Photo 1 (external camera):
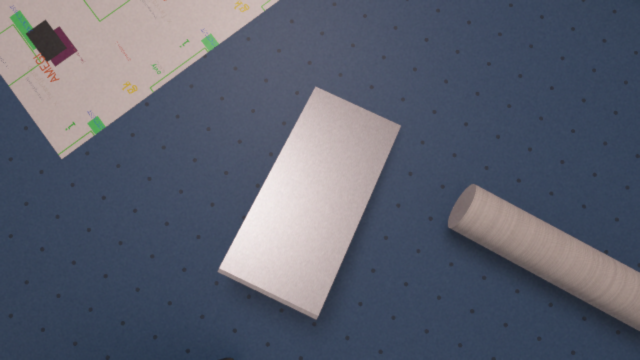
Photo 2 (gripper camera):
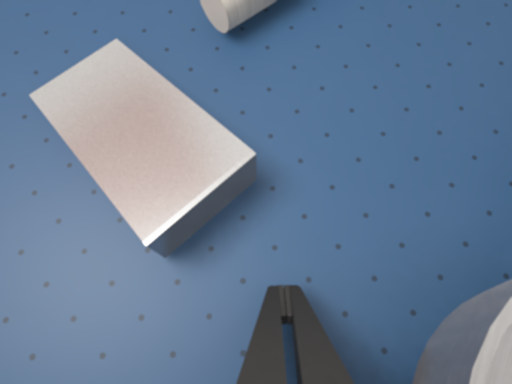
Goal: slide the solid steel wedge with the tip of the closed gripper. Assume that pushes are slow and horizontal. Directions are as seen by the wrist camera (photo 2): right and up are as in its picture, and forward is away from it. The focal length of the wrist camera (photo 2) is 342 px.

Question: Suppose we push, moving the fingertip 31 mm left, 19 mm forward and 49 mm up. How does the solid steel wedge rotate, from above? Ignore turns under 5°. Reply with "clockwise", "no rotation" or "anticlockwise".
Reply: anticlockwise
